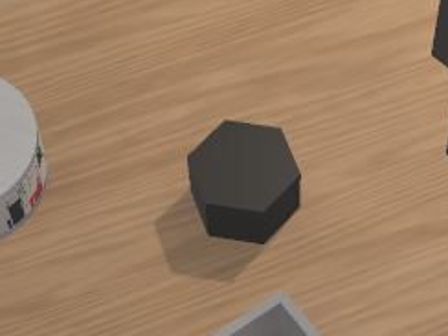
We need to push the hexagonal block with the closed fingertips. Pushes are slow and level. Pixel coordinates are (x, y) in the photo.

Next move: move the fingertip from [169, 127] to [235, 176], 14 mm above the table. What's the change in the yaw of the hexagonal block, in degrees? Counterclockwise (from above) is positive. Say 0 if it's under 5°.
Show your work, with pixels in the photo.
In the photo, it goes mostly right.
The center of mass is at [244, 182].
The push's line passes through the center of mass.
Pushing right, through the center of mass, slides it with almost no turn.
Answer: 0
